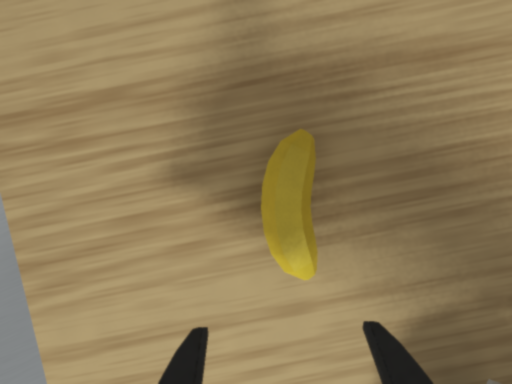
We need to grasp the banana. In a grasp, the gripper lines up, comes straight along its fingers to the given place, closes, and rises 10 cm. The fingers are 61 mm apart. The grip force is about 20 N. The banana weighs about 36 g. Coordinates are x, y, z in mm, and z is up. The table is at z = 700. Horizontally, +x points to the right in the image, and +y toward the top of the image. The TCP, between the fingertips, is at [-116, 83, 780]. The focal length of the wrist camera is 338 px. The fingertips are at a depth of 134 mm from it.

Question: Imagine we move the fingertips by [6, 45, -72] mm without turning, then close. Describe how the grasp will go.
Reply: It's held firmly, and lifts cleanly.

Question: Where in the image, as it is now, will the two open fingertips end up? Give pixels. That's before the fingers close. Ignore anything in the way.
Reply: [233, 200] and [335, 197]

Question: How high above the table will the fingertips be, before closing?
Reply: 9 mm

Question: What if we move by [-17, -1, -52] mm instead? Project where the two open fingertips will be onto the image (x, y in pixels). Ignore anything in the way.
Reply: [189, 286] and [300, 282]

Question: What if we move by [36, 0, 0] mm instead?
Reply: [298, 329] and [452, 323]
